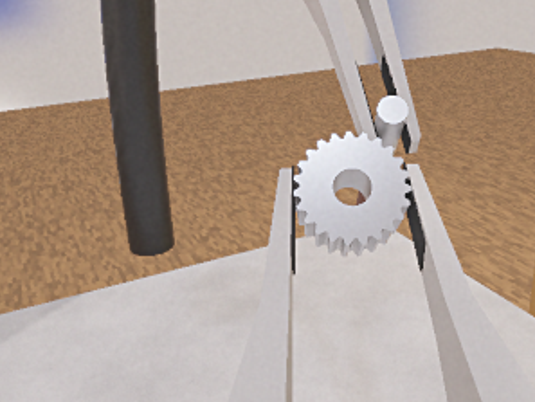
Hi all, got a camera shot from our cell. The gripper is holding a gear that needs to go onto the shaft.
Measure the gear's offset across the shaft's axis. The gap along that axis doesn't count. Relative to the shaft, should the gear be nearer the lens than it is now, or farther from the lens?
Farther
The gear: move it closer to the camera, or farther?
Farther
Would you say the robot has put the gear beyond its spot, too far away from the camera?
No
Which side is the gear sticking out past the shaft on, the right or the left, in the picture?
left
